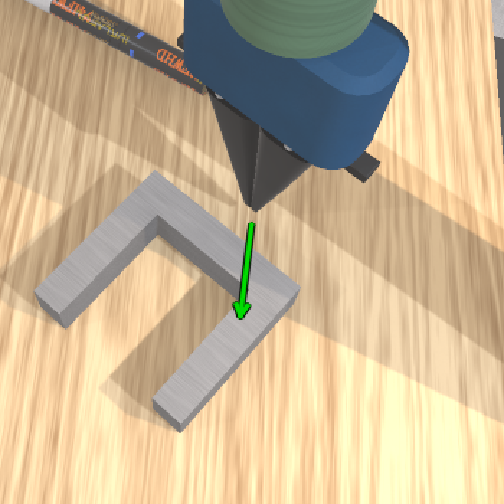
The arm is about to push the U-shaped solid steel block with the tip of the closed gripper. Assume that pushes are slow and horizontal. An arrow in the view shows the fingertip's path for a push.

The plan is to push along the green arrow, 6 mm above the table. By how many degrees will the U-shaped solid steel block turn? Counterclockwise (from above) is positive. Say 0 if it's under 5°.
-22
